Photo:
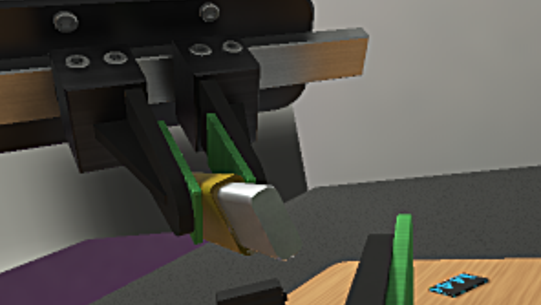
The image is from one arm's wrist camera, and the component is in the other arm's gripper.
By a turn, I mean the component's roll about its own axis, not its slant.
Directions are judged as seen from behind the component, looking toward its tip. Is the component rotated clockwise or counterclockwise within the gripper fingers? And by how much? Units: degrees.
clockwise, 14°
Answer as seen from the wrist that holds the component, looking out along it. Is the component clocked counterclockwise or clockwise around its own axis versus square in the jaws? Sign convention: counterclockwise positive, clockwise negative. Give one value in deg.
-14
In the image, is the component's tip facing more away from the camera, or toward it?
toward
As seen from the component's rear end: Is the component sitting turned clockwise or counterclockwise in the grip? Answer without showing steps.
clockwise
